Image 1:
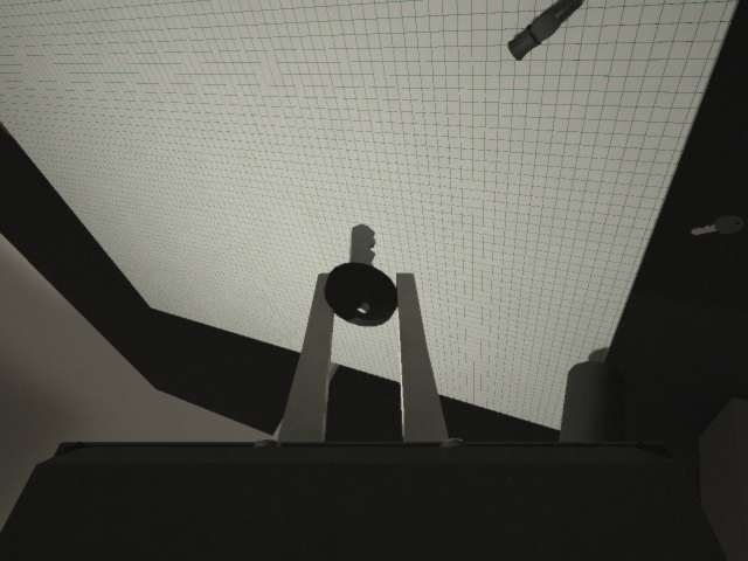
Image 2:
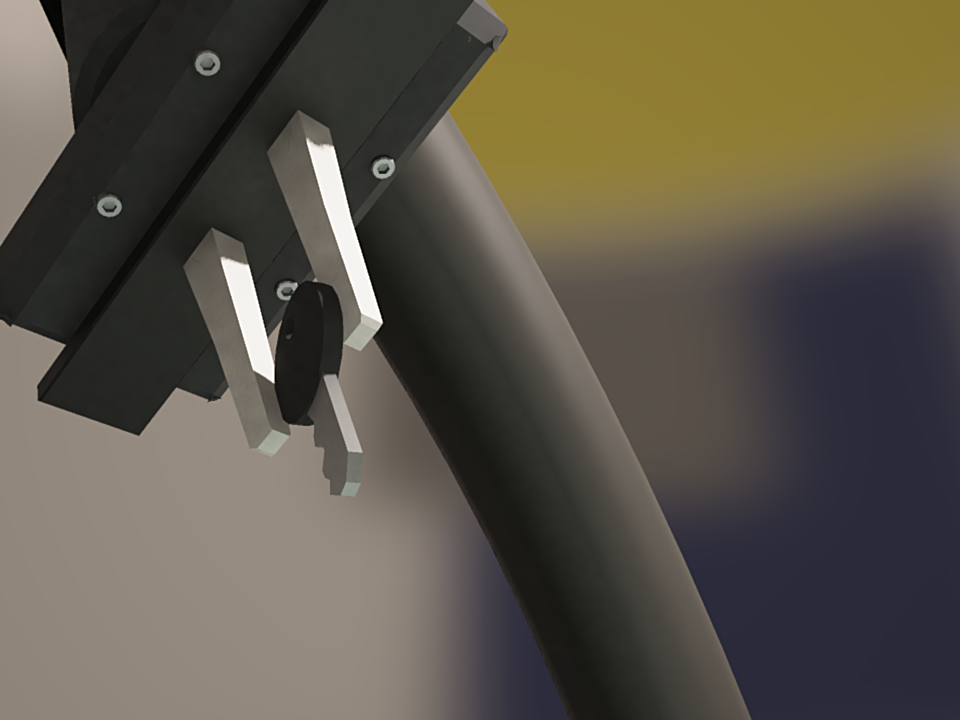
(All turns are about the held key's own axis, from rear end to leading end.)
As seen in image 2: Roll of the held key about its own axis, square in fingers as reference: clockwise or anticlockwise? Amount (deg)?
18° anticlockwise
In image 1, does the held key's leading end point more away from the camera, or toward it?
Away
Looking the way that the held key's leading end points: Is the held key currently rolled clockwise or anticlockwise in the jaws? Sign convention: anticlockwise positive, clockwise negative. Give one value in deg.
-18
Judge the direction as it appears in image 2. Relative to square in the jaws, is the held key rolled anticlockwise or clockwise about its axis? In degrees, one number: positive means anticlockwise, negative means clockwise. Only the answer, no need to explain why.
18
